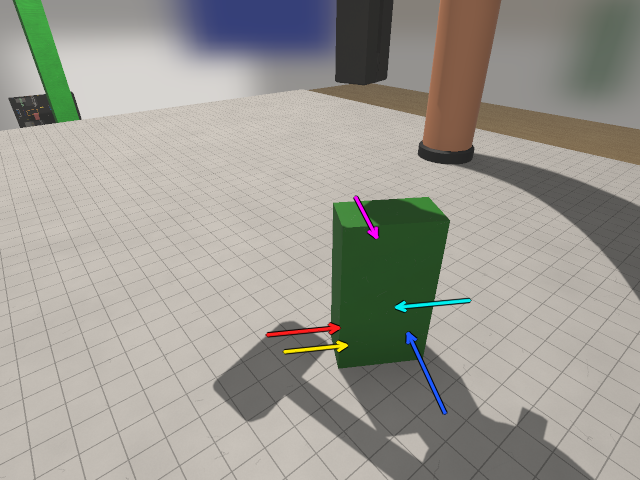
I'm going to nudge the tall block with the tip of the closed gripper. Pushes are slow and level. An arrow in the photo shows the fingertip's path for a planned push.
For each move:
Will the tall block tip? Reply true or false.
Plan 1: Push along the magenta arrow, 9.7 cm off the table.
true
